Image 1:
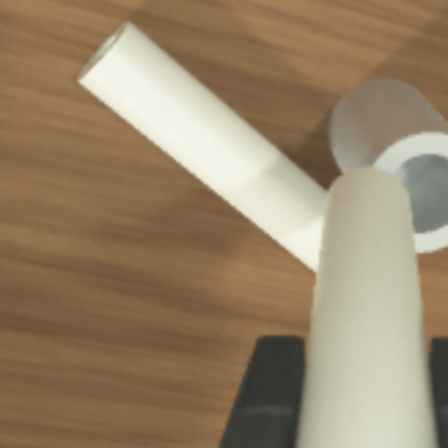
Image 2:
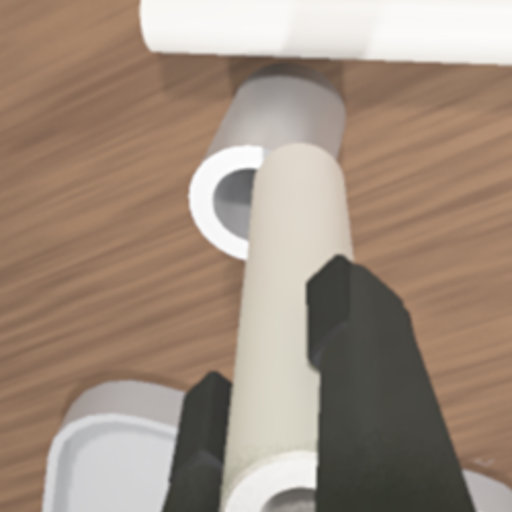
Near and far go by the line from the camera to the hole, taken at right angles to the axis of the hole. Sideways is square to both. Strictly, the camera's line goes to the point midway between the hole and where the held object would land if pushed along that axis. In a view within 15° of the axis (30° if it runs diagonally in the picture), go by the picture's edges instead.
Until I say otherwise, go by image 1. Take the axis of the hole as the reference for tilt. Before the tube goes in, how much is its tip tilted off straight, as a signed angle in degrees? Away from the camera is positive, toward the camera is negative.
+7°

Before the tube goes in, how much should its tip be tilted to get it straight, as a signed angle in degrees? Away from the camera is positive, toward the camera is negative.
-7°

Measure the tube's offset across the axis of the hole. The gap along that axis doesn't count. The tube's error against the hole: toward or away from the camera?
Toward

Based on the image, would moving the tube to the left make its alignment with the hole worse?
Yes

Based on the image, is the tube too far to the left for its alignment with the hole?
Yes

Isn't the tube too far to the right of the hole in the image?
No

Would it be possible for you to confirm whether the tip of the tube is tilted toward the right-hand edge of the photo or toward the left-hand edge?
It is tilted toward the right-hand edge.

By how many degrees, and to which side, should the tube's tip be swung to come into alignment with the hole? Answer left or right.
10 degrees, left

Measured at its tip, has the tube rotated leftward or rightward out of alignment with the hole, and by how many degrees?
Rightward, 10°
